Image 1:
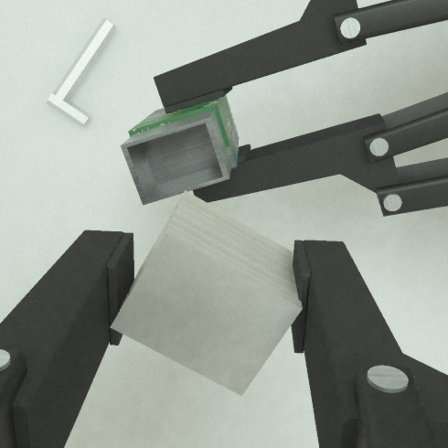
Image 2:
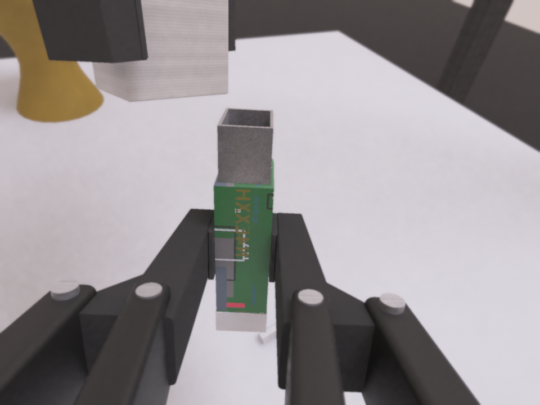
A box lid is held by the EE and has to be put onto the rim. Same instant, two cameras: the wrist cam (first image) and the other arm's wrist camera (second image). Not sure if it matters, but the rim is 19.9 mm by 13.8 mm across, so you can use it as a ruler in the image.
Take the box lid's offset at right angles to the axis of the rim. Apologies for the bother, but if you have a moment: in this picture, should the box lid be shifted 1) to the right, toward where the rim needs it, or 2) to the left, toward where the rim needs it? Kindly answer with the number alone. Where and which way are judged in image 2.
1
